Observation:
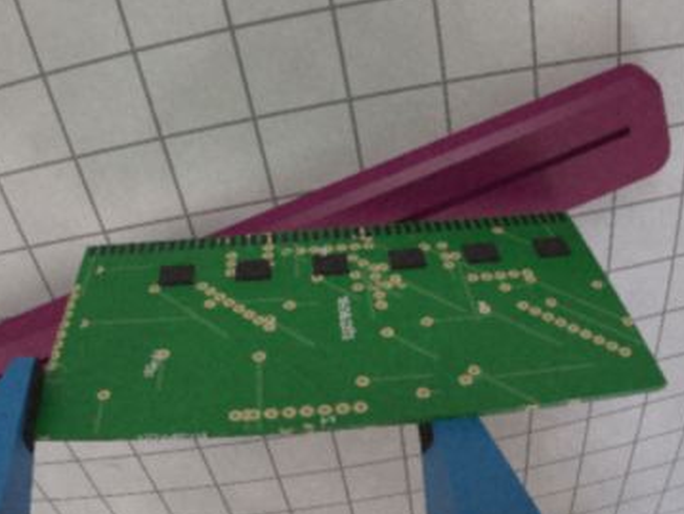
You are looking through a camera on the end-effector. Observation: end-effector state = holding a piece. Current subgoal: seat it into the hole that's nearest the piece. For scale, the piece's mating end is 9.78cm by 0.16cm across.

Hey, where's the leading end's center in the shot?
(331, 231)

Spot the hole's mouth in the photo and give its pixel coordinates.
(410, 219)

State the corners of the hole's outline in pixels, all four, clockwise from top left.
(201, 297), (620, 129), (622, 137), (206, 304)

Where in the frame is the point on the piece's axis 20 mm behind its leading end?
(340, 296)

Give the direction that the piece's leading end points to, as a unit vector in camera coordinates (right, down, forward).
[-0.01, -0.56, 0.83]

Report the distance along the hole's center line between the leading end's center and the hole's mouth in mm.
2.6 mm

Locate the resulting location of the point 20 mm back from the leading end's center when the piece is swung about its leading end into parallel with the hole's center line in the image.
(340, 296)

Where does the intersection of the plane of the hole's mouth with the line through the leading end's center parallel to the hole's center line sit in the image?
(329, 223)

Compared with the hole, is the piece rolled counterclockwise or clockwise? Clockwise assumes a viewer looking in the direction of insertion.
Clockwise

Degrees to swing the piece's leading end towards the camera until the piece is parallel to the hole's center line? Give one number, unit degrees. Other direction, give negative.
0.0

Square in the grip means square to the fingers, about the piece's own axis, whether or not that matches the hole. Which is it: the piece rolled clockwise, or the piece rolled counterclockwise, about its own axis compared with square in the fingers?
Counterclockwise
